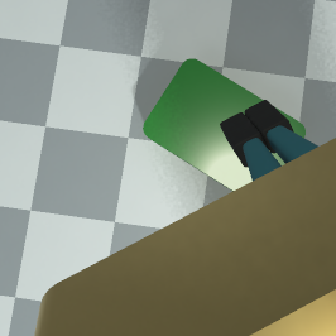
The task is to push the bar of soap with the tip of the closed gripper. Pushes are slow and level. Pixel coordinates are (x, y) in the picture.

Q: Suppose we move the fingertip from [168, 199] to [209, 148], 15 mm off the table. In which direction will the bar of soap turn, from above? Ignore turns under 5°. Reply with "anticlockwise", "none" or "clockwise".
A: none
